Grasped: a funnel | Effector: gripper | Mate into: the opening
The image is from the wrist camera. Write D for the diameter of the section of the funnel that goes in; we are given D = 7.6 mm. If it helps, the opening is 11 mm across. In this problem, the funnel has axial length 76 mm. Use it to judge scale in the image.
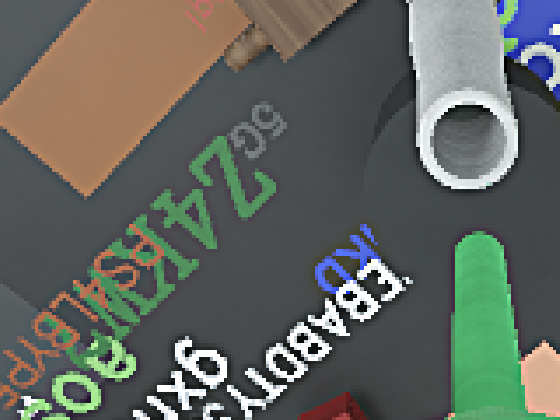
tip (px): (479, 255)
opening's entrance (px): (468, 142)
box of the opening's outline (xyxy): [430, 103, 506, 179]
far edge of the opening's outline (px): (473, 178)
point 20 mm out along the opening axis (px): (475, 195)
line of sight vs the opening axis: 19 degrees
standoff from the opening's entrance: 28 mm
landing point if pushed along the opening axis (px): (469, 172)
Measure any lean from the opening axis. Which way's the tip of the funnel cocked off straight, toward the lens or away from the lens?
Toward
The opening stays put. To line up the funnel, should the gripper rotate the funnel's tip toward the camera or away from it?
Rotate the tip 3° away from the camera.
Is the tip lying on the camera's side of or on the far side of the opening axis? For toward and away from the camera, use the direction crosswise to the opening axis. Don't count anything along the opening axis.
far side
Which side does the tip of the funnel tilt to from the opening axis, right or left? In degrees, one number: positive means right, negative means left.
1
